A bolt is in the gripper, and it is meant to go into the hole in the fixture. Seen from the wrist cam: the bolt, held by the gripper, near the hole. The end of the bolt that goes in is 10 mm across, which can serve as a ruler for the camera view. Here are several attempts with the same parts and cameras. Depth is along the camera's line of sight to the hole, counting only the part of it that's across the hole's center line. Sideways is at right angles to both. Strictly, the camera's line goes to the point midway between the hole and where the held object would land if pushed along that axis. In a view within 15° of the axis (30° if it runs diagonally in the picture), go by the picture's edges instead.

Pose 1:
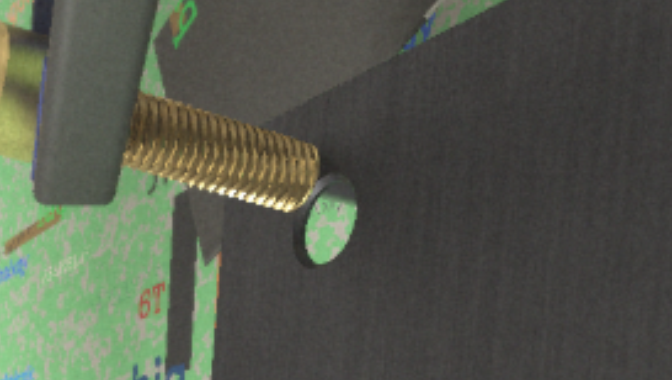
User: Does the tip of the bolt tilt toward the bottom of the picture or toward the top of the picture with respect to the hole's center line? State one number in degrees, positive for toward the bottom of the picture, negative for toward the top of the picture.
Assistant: 2

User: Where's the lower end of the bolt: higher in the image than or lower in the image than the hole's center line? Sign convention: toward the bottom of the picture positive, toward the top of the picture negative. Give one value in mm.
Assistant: -5.0

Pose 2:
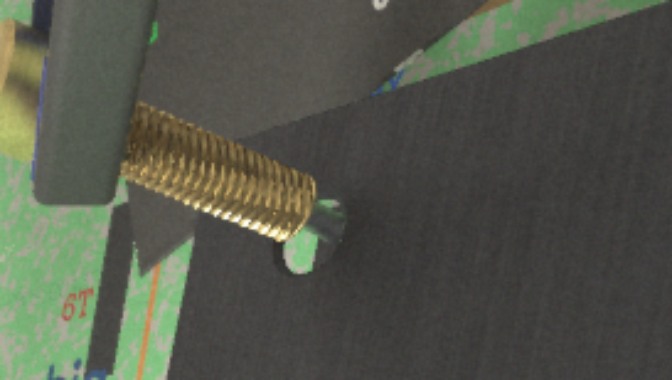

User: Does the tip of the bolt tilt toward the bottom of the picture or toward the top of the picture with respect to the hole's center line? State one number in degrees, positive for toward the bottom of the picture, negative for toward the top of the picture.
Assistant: -4

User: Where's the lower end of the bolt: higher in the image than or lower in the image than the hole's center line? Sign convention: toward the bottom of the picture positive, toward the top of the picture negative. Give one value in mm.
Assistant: -2.1

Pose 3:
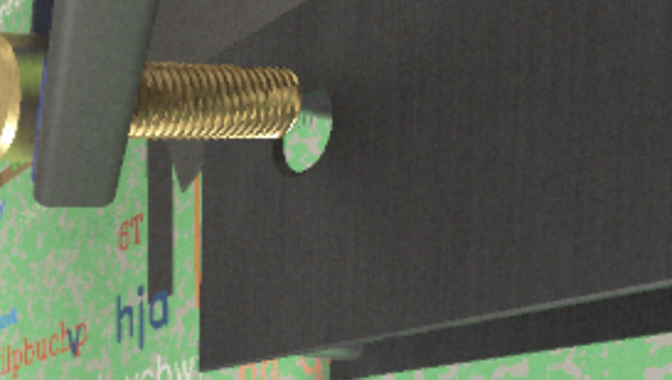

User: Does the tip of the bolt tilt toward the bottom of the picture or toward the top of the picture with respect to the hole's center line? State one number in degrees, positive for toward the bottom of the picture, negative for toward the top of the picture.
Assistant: -7

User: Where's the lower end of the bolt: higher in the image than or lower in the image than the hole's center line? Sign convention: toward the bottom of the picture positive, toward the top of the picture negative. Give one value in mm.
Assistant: -3.2

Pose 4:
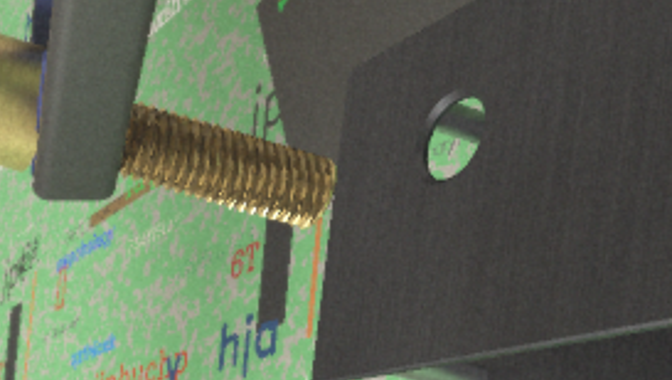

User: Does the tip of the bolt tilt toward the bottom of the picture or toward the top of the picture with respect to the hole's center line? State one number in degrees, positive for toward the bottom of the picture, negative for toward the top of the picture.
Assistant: 0

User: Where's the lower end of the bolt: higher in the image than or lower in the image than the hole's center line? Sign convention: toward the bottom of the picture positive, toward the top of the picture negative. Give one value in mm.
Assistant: 11.9

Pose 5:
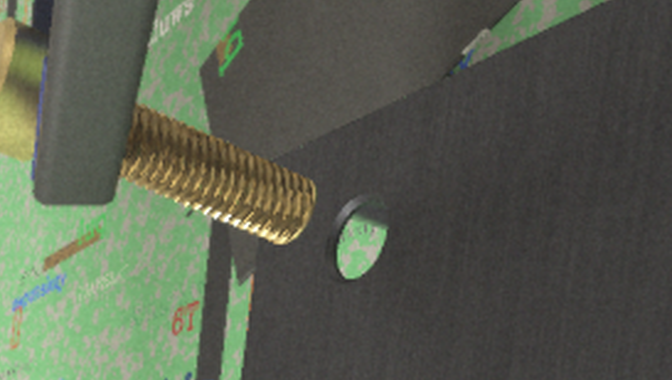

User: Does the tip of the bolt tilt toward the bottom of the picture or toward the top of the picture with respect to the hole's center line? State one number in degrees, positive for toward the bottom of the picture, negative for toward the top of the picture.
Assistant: 6

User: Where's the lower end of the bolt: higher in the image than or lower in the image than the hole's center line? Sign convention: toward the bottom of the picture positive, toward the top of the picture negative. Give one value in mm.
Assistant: -1.2

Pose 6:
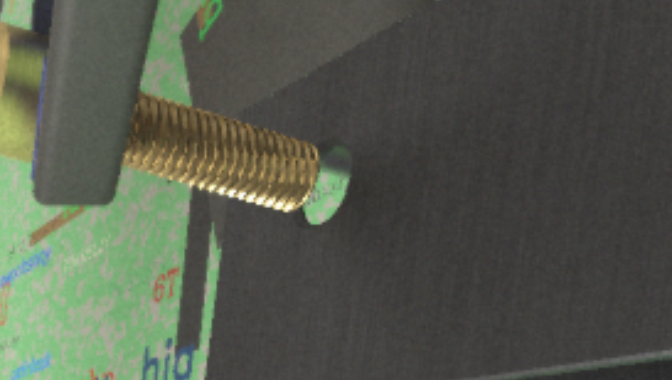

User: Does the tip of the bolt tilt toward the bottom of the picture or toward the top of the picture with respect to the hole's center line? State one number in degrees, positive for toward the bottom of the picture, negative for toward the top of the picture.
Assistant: 0

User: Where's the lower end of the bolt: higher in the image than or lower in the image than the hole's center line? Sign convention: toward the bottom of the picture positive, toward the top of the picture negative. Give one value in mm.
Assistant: 0.0

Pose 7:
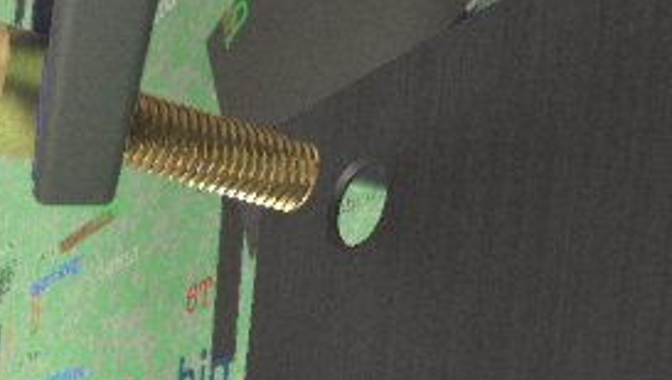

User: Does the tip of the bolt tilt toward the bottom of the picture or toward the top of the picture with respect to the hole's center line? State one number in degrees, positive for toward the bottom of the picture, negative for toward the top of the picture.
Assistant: 3

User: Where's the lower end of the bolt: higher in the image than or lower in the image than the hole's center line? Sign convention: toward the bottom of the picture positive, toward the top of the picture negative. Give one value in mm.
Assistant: -1.8
